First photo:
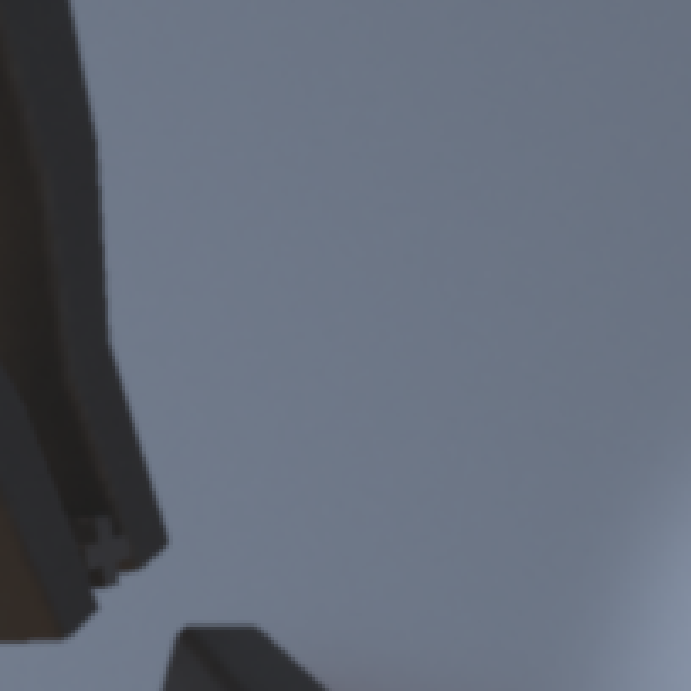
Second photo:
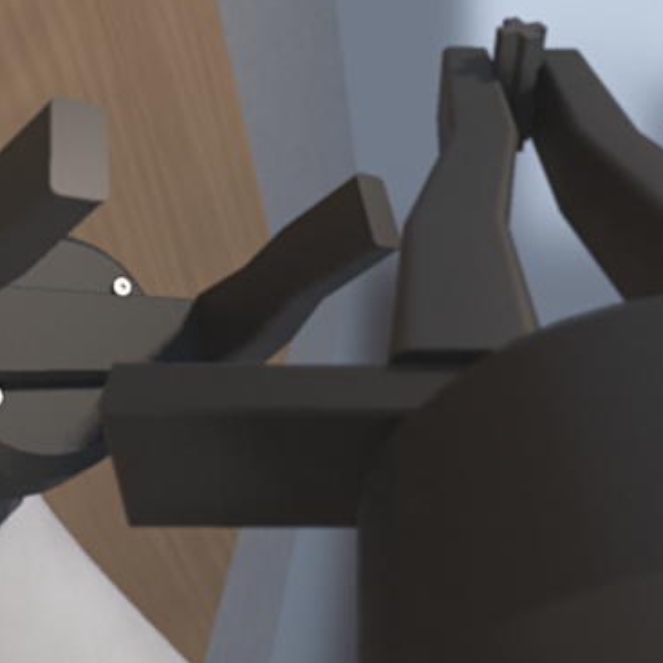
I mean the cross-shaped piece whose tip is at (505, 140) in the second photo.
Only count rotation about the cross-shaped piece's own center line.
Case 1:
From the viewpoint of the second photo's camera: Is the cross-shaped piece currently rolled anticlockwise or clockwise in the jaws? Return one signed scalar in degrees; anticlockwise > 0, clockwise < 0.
17
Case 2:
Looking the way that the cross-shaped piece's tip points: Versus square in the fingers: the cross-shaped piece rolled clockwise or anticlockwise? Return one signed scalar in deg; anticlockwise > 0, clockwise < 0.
17
